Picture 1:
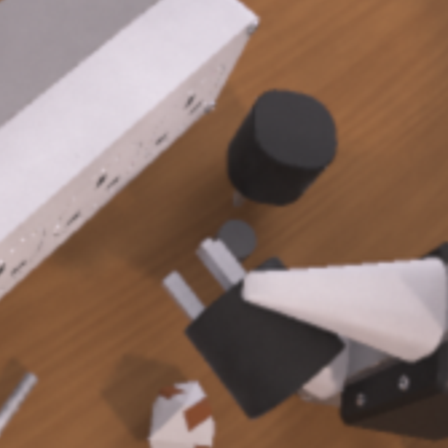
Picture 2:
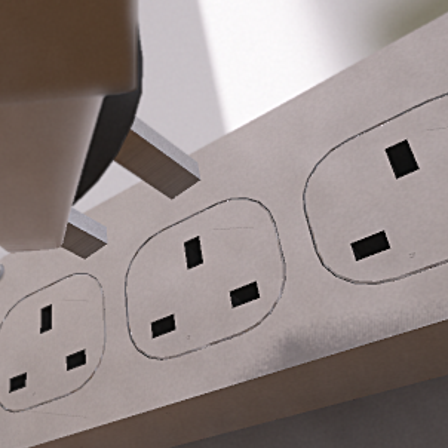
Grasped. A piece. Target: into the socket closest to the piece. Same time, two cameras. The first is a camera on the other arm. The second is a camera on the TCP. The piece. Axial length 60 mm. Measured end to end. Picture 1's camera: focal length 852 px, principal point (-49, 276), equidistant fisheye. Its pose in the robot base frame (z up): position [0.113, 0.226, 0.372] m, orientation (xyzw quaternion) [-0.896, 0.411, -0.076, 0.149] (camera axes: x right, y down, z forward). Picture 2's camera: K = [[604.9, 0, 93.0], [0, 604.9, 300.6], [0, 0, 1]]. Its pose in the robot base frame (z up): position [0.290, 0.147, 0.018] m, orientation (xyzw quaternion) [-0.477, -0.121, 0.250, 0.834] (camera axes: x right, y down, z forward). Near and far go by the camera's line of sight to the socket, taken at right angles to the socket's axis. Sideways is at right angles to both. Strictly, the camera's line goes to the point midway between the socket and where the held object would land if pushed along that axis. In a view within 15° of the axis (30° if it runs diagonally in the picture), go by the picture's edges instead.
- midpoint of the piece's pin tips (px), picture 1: (196, 252)
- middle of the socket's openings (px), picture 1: (97, 189)
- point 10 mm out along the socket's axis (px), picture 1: (117, 208)
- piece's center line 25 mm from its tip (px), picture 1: (239, 306)
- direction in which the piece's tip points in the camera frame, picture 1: [-0.57, -0.78, 0.27]
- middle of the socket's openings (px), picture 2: (197, 277)
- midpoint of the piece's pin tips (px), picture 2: (135, 176)
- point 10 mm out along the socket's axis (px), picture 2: (175, 259)
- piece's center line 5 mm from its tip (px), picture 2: (116, 164)
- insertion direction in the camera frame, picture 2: [0.63, 0.38, 0.68]
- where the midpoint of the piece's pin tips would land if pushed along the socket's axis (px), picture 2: (236, 268)
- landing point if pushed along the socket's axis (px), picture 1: (115, 175)
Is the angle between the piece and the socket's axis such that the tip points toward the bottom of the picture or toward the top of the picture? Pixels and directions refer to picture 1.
up
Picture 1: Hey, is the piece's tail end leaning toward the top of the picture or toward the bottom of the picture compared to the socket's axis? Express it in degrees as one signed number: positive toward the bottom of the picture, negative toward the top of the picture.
7
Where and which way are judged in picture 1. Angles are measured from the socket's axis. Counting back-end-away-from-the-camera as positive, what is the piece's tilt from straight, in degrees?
-4 degrees
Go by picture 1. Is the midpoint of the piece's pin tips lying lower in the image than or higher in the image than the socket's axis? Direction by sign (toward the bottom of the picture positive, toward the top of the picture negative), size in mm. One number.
-8.4
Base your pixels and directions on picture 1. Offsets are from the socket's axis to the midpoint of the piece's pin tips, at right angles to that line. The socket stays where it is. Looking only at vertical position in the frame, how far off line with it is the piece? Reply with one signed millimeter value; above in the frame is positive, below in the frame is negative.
+8.4 mm
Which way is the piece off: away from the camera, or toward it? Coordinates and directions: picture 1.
away
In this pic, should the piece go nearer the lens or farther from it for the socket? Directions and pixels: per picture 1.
Nearer
